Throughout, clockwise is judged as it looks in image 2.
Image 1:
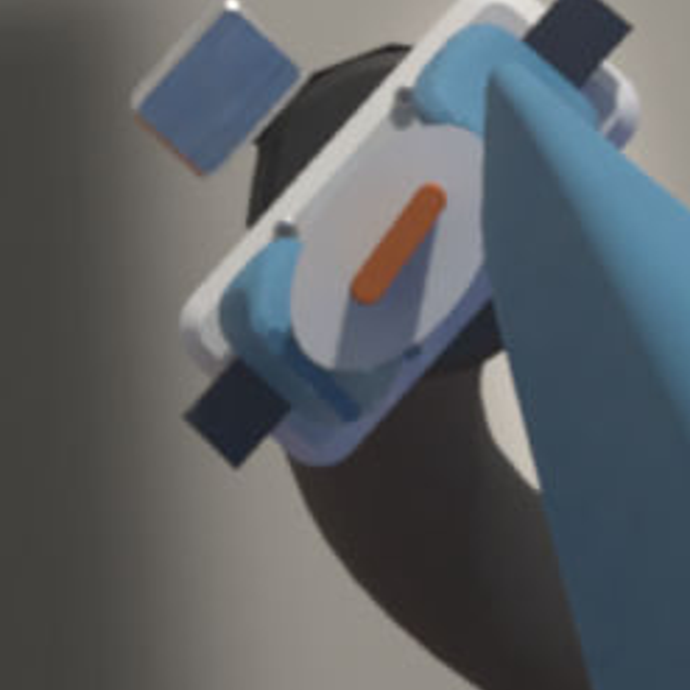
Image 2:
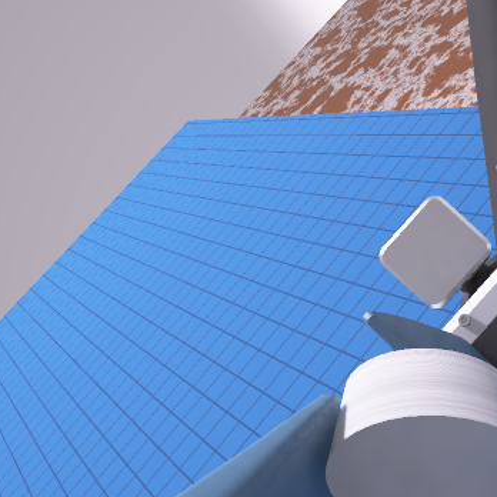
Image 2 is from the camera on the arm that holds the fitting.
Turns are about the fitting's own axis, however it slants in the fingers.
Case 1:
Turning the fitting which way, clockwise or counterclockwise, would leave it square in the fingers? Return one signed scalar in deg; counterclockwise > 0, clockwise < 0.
+6
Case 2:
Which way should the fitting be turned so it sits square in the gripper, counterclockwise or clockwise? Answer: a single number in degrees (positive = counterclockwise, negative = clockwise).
+6
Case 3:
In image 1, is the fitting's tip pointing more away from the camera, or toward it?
Toward
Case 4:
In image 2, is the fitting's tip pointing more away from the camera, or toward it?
Away
